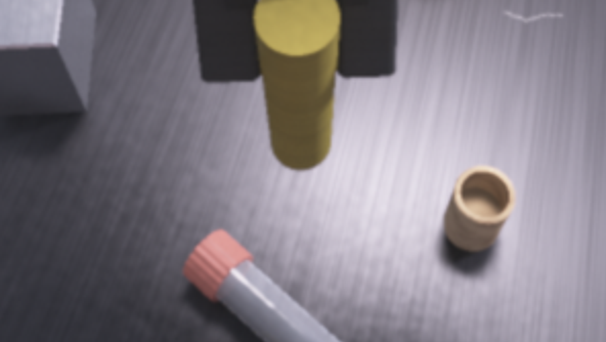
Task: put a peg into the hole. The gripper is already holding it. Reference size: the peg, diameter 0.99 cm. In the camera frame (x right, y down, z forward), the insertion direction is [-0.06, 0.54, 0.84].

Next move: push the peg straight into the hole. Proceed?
No. Swing the peg's tail end 7 deg away from the camera, pivoting on its leading end. Shift the peg 35.1 mm right and 19.9 mm away from the camera. Then slide it straight in.
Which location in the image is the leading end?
(301, 141)
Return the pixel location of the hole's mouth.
(485, 193)
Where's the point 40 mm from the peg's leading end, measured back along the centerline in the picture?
(297, 24)
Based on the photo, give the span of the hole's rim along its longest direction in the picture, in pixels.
51 px
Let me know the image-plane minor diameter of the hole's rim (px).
45 px
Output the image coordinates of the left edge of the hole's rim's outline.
(460, 187)
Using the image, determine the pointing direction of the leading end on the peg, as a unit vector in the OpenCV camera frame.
[-0.05, 0.44, 0.90]
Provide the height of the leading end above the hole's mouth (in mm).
43.4 mm
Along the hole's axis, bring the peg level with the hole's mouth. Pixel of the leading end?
(301, 237)
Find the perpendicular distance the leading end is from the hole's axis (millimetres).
40.3 mm
